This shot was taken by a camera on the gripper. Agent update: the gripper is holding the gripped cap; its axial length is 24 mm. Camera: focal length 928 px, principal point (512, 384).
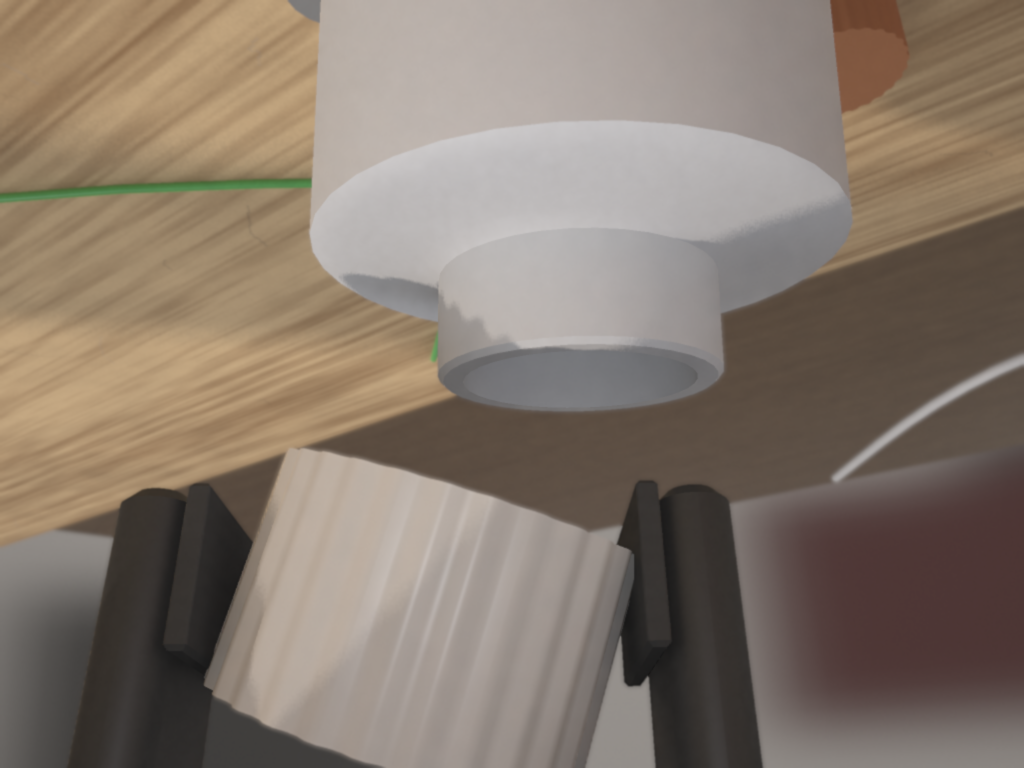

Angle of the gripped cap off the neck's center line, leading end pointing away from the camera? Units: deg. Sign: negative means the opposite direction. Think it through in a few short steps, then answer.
If it were straight, the gripped cap would be seen about 84° from end-on
It's seen about 85° from end-on
Its back end leans 85 - 84 = 1° farther from the camera, so its leading end points closer to the camera
Answer: -1

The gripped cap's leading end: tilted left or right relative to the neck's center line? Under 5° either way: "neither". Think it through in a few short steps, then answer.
Leading end at (463, 507)
20 mm back along its center line: (404, 695)
If it were straight, that would be at (462, 704)
The difference has a component of 57.8 px left
At about 9.77 px/mm, that's 57.8 / 9.77 = 5.9 mm
Its back end leans asin(5.9 / 20) = 17° that way, so its leading end points right
Answer: Right
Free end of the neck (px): (579, 382)
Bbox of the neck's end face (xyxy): [443, 344, 718, 411]
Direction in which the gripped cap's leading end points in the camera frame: [0.29, -0.93, 0.23]
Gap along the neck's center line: 13.9 mm
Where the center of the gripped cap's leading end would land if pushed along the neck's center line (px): (463, 381)
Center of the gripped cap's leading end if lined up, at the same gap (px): (582, 507)
